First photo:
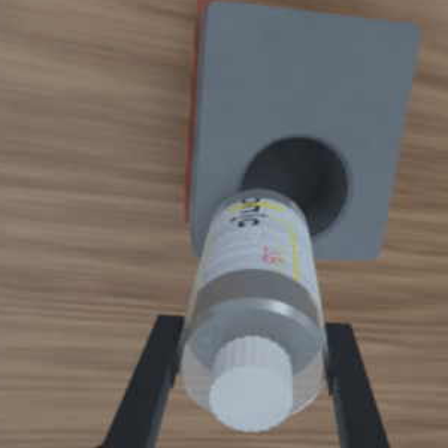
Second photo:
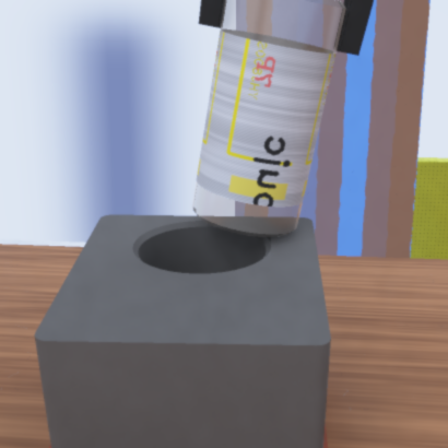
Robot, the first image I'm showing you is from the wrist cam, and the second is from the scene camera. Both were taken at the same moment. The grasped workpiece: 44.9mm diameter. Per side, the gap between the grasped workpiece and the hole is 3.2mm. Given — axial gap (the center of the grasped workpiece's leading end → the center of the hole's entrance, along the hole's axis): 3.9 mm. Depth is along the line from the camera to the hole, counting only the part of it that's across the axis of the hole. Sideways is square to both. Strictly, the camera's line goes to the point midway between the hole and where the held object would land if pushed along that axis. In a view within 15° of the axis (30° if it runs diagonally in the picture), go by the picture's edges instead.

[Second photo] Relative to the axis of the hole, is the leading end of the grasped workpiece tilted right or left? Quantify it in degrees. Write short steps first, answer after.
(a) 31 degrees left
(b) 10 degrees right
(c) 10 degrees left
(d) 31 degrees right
Leading end at [243, 219]
50 mm back along its center line: [267, 98]
If it were straight, that would be at [244, 97]
The difference has a component of 23.0 px right
At about 2.56 px/mm, that's 23.0 / 2.56 = 9.0 mm
Its back end leans asin(9.0 / 50) = 10° that way, so its leading end points left
=> c
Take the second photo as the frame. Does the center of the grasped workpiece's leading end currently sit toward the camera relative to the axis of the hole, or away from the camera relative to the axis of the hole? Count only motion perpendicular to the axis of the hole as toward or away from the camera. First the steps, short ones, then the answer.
The second photo: leading end at [243, 219], hole at [202, 245]
The first photo: leading end at [258, 233], hole at [296, 192]
Let g be the gap along the axis, d the offset away from the second photo's camera, and s the offset to the right in the second photo
s ≈ 17.2 mm
In the second photo it looks 10.3 mm out along the axis: 0.93 g + 0.38 d - 0.01 s = 10.3
In the first photo it looks -24.7 mm across the axis (right is positive): -0.62 d - 0.78 s = -24.7
Solving: g = 3.8 mm, d = 18.2 mm
=> Away
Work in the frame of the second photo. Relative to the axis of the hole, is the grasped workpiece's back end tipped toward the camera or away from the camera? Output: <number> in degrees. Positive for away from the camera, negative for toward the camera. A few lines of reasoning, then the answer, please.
If it were straight, the grasped workpiece would be seen about 70° from end-on
It's seen about 73° from end-on
Its back end leans 73 - 70 = 3° away from the camera, so its leading end points toward the camera
=> 3
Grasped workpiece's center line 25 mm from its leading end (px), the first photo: [257, 259]
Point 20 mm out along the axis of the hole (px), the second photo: [201, 197]
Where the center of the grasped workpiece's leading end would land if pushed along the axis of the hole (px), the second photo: [243, 228]
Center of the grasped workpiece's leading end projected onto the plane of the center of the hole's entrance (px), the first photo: [257, 230]
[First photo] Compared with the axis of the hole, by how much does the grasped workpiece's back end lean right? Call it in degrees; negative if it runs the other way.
-10
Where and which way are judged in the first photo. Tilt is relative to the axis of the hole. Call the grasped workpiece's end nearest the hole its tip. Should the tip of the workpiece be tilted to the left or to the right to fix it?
The tip should be tilted to the left.
